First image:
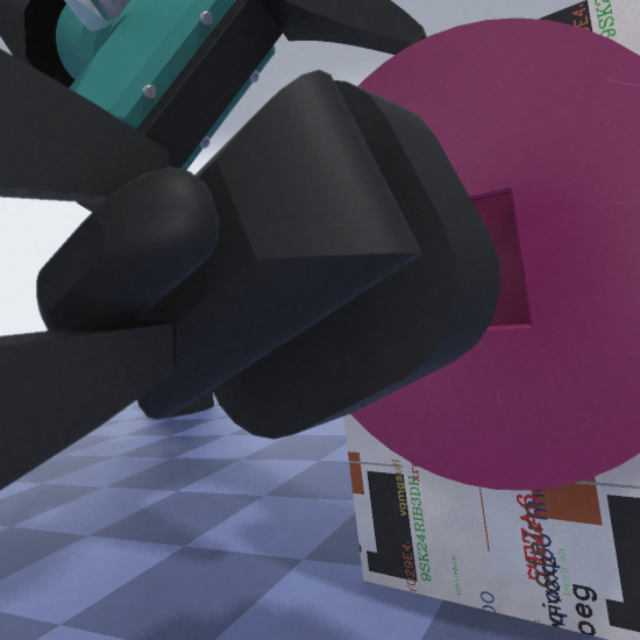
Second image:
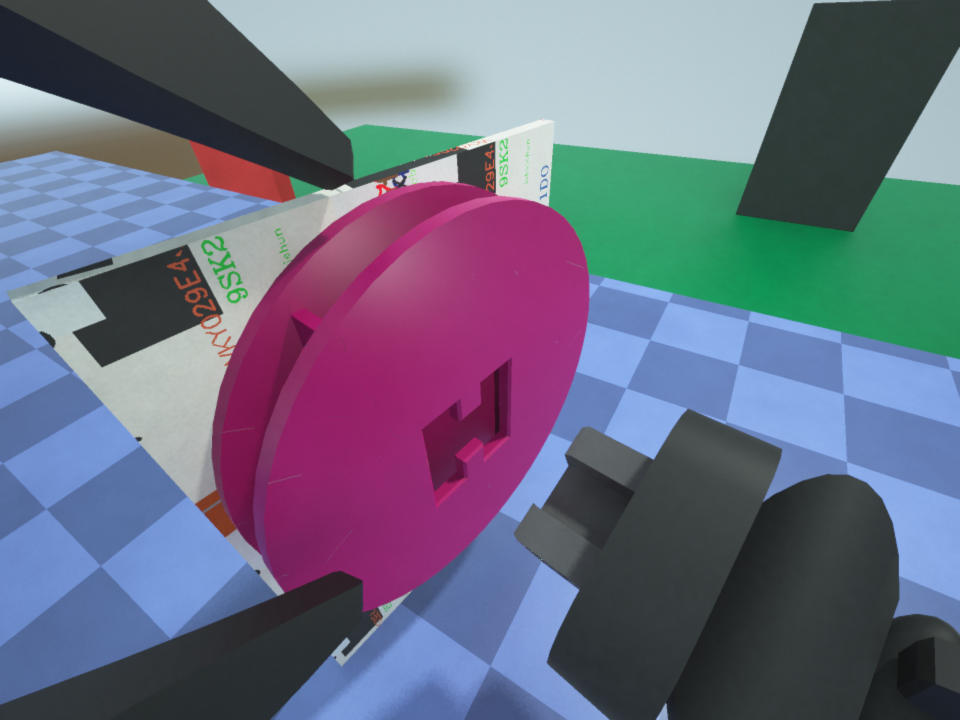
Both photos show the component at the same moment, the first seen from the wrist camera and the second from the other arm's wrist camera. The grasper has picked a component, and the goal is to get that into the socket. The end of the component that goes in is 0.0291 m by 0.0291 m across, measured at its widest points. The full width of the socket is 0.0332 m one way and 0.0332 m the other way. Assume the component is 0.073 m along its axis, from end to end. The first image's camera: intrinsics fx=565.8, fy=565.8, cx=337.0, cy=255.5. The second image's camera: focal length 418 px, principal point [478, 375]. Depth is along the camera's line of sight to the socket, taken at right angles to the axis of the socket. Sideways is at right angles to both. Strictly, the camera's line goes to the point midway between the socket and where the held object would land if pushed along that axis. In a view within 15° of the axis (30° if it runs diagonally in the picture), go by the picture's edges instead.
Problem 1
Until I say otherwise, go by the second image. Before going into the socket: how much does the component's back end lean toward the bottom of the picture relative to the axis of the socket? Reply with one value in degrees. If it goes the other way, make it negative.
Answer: -1
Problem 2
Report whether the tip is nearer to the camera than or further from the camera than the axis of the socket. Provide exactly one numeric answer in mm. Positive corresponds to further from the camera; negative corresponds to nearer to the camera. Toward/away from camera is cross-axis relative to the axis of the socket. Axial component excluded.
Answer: -2.4
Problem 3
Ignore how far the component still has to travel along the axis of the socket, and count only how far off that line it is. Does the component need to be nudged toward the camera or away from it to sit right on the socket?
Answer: Away from it
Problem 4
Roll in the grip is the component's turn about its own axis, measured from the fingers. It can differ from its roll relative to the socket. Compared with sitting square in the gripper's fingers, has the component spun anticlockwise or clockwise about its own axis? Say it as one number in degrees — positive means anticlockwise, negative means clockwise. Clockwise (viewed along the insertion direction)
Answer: 29
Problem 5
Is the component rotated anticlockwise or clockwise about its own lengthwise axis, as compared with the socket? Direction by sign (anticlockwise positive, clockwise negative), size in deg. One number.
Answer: 22
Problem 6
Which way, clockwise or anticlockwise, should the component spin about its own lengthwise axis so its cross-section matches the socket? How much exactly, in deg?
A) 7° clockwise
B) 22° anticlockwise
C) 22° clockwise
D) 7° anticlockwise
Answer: C
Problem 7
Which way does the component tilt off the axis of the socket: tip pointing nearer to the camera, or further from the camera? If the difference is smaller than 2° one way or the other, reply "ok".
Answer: ok
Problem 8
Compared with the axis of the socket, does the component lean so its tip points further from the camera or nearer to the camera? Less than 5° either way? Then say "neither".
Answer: neither
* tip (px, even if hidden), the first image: [389, 264]
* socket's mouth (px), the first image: [457, 266]
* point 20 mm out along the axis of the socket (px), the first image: [420, 268]
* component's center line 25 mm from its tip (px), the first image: [319, 264]
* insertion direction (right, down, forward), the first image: [0.60, -0.01, 0.80]
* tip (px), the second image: [557, 495]
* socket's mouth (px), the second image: [473, 434]
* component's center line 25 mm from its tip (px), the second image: [658, 559]
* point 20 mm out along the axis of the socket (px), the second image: [530, 471]
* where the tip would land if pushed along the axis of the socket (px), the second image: [467, 435]
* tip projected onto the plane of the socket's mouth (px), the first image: [448, 262]
